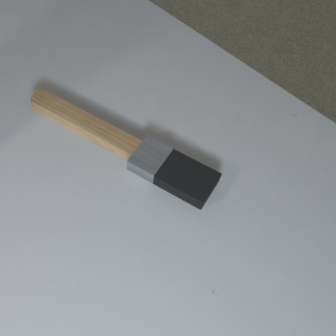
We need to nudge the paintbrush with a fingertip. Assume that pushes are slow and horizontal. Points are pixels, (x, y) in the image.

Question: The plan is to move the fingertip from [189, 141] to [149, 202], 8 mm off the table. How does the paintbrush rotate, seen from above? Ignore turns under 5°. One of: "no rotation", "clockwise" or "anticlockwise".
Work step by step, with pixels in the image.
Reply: In the image, it goes mostly down.
The center of mass is at [128, 147].
The push's line passes right of the center of mass.
Pushing down, right of the center of mass, turns it clockwise.
Answer: clockwise
